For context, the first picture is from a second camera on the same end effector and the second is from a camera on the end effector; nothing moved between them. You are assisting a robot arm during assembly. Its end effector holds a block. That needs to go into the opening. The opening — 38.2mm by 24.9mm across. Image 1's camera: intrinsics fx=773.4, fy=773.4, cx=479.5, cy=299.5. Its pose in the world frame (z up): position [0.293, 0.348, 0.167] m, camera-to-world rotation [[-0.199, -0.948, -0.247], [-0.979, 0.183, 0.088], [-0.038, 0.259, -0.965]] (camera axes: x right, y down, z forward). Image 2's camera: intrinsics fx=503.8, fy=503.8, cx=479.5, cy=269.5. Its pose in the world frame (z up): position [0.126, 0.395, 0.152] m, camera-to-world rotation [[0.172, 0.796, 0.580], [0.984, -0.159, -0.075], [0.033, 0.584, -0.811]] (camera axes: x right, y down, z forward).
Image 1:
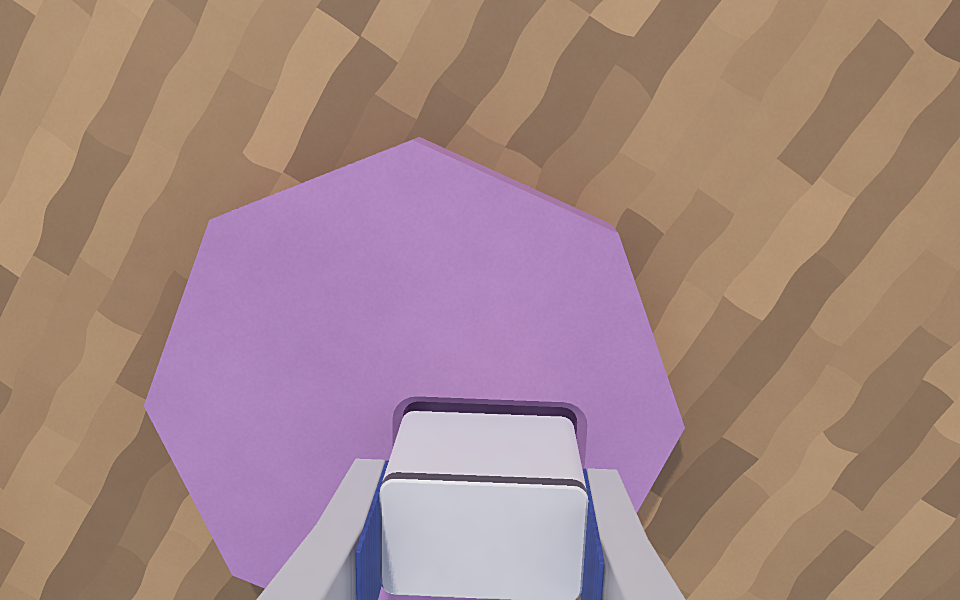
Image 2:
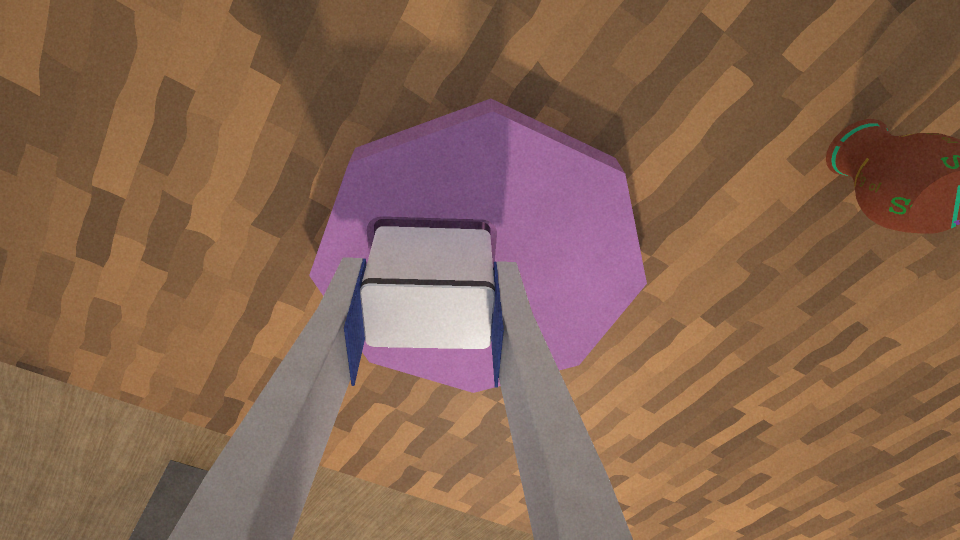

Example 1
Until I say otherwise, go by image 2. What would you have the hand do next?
It's lined up and straight, so slide it straight in.
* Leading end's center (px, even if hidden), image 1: x=486, y=463
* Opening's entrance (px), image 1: x=488, y=460
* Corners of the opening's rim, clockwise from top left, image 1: x=401, y=404, x=579, y=411, x=572, y=514, x=401, y=507
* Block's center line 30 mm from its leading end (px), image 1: x=482, y=540
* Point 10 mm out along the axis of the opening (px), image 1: x=487, y=482
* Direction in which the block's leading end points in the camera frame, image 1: [0.03, -0.26, 0.97]
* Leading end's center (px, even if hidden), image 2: x=433, y=257
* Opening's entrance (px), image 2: x=432, y=255
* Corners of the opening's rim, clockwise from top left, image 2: x=372, y=221, x=491, y=225, x=486, y=286, x=377, y=283
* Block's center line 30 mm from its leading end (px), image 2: x=428, y=316
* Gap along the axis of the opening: 1.3 mm
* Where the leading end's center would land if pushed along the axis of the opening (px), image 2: x=433, y=255
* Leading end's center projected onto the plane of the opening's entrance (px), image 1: x=486, y=460
